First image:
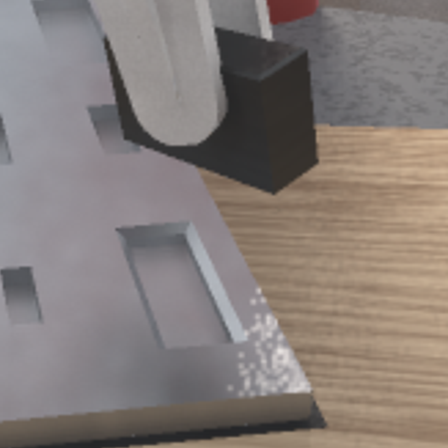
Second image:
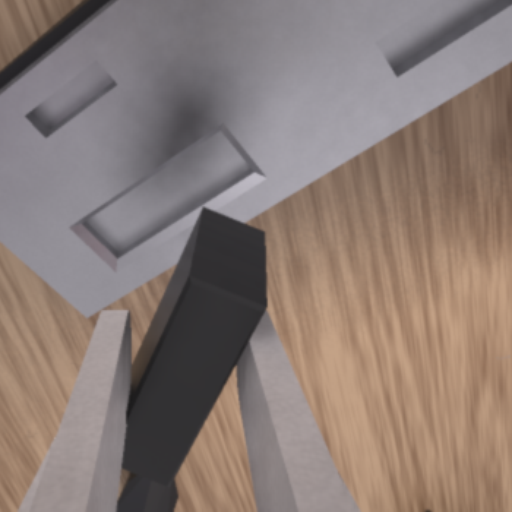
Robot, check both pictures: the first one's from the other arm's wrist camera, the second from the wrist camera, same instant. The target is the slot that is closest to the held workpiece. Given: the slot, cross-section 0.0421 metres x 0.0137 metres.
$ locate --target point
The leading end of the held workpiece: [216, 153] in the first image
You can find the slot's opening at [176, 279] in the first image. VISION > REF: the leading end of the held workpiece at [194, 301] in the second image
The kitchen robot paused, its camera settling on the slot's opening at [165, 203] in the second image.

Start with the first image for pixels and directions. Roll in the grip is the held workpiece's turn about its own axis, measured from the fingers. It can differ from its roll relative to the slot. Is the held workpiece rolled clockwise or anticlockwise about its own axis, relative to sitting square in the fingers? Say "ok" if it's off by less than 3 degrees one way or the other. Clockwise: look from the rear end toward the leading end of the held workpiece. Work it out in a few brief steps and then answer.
Across its leading end, its midline runs from [196, 166] to [234, 140]
Square in the fingers, that would run from [205, 168] to [226, 139]
So it's rolled about 21° clockwise
=> clockwise

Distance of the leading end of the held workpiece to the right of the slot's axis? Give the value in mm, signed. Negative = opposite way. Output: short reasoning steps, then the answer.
Leading end at [216, 153], slot at [176, 279]
Gap along the axis ≈ 28.4 mm
Pushed straight in, it lands at [208, 271]
Its miss has a component of 31.4 px to the right
Scale that way ≈ 4.78 px/mm
Offset = 31.4 / 4.78 = 6.6 mm
=> 6.6

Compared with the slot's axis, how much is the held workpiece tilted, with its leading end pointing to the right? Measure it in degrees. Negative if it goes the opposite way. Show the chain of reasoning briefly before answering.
Leading end at [216, 153]
10 mm back along its center line: [209, 110]
If it were straight, that would be at [219, 108]
The difference has a component of 9.5 px to the left
At about 5.22 px/mm, that's 9.5 / 5.22 = 1.8 mm
Its rear end leans asin(1.8 / 10) = 10° that way, so its leading end points to the right
=> 10

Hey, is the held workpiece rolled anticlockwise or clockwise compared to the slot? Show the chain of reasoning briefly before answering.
Across its leading end, its midline runs from [196, 166] to [234, 140]
Matched to the slot, that would run from [189, 160] to [243, 146]
So it's rolled about 32° anticlockwise
=> anticlockwise

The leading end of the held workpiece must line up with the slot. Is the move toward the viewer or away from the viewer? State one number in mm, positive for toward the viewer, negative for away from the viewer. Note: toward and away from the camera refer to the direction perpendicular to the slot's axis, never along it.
4.0

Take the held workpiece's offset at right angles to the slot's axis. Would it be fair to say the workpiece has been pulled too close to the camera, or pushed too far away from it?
pushed

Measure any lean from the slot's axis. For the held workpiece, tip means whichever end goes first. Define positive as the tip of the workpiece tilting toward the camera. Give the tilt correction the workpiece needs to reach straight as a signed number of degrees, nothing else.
4

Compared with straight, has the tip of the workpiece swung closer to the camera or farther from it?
farther
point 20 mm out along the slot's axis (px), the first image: [180, 198]
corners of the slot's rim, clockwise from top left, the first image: [125, 231], [184, 226], [235, 335], [166, 342]
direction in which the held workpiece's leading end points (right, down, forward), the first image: [0.25, 0.80, 0.55]
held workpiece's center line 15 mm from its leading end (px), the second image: [185, 350]
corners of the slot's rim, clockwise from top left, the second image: [80, 228], [221, 134], [255, 176], [116, 263]
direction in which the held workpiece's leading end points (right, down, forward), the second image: [0.13, -0.35, 0.93]
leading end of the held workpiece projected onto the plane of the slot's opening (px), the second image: [191, 219]

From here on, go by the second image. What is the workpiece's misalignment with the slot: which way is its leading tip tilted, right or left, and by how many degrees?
Right, 7 degrees
